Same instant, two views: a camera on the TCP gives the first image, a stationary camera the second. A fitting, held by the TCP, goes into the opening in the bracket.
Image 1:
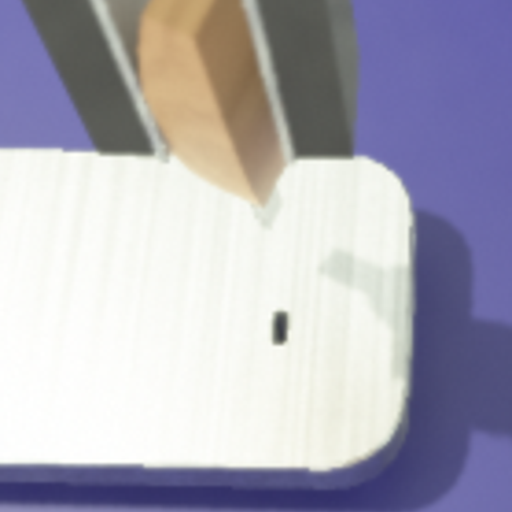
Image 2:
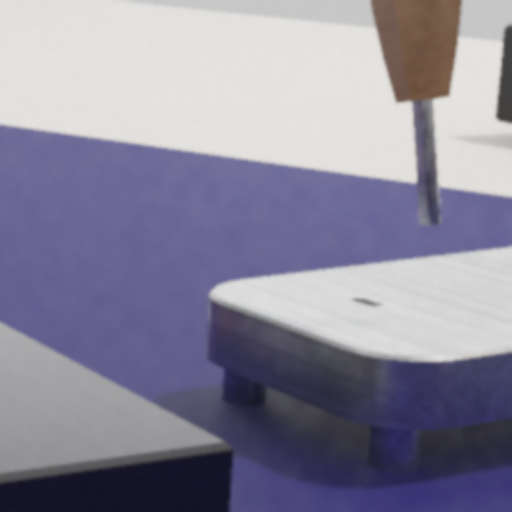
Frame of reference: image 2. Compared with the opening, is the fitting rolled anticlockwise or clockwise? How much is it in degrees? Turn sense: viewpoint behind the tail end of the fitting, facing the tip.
clockwise, 23 degrees

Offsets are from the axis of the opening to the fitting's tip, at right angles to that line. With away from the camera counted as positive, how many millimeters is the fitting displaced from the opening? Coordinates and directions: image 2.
-6 mm

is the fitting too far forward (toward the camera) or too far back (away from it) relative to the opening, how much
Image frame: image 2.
too far forward, 6 mm

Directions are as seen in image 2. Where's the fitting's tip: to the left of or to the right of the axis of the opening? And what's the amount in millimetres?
right, 6 mm

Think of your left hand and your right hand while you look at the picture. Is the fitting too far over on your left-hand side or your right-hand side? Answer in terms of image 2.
It's too far over on the right-hand side.

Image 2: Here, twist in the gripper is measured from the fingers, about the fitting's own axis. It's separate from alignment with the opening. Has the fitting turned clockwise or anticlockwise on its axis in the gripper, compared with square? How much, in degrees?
clockwise, 23 degrees

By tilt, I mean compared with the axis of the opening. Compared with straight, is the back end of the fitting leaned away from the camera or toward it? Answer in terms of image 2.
Away from the camera

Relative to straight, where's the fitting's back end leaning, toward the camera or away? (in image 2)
It's leaning away from the camera.
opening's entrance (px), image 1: (279, 327)
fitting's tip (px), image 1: (271, 214)
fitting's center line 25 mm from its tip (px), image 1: (240, 137)
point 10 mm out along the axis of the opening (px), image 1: (268, 288)
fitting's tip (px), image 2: (430, 224)
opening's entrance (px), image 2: (367, 302)
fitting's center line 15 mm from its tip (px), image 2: (420, 77)
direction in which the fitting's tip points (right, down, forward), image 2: [0.11, 0.98, 0.16]
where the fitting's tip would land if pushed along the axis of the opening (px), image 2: (421, 318)
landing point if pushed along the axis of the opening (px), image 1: (282, 256)

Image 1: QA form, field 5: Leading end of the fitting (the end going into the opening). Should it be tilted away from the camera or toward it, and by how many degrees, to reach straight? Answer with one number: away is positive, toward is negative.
-11°

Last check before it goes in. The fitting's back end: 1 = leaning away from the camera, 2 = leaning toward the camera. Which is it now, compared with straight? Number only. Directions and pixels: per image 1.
2
